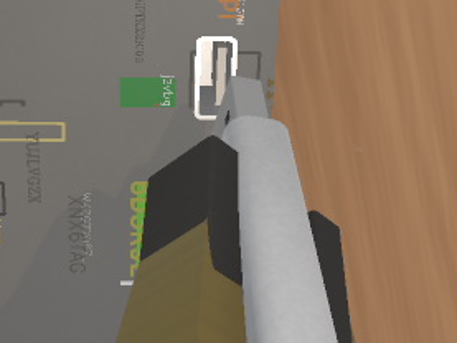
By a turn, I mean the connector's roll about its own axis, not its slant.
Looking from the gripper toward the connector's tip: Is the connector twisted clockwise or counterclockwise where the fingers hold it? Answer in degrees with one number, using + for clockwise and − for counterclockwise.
-30.2

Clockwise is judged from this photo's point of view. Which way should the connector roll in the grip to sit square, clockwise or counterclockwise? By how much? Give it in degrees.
clockwise, 30.2°

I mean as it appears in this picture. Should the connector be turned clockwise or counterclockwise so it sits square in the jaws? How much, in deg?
clockwise, 30.2°

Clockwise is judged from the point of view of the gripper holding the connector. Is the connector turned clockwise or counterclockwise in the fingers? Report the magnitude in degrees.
counterclockwise, 30.2°
